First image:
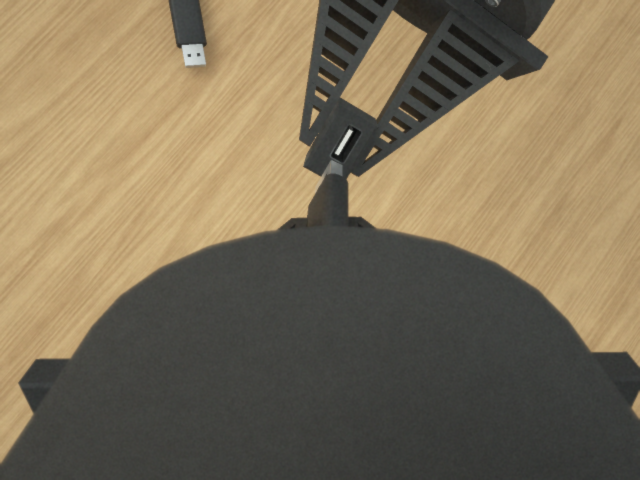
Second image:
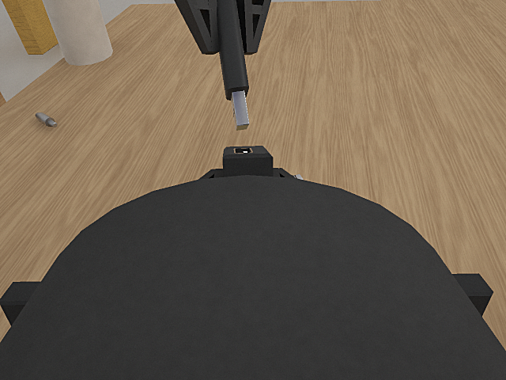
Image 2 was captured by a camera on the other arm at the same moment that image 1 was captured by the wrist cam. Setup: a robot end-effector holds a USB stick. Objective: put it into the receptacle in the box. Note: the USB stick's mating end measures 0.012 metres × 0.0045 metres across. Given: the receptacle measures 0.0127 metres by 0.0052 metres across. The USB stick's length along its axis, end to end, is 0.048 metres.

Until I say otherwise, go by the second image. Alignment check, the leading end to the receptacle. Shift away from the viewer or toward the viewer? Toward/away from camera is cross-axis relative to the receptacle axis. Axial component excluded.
toward
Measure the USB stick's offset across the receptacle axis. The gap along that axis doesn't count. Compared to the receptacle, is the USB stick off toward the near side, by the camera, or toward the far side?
Toward the far side, 10.9 mm.
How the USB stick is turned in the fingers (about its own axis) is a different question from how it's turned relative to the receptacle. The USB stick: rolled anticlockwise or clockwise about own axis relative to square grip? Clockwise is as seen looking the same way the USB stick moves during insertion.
clockwise
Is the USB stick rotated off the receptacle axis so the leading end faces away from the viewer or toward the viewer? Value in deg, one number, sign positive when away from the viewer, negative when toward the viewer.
-11
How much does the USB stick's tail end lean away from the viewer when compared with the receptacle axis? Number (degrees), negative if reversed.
11
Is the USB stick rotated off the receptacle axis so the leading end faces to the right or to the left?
right
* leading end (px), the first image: [328, 176]
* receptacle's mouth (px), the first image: [345, 144]
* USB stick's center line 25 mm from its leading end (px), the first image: [326, 219]
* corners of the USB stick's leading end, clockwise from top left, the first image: [331, 159], [342, 165], [326, 191], [315, 186]
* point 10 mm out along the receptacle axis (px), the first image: [346, 151]
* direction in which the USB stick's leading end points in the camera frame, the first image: [0.04, -0.62, 0.78]
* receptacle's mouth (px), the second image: [242, 150]
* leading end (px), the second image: [242, 127]
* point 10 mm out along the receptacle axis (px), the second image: [242, 120]
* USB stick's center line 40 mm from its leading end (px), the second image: [225, 17]
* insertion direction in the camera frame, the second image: [0.02, 0.97, 0.23]
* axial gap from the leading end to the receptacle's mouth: 7.0 mm
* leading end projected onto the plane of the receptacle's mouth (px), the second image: [242, 147]
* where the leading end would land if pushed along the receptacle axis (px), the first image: [329, 170]
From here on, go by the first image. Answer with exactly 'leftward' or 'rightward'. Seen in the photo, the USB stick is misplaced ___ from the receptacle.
leftward
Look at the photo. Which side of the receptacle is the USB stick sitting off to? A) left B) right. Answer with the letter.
A
